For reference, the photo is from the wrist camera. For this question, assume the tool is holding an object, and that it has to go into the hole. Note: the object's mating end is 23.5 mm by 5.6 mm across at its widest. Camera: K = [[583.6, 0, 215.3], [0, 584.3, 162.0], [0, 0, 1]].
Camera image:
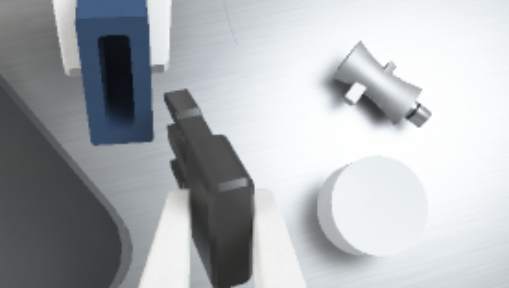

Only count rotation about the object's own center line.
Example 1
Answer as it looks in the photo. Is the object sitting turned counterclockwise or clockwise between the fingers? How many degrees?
counterclockwise, 1°
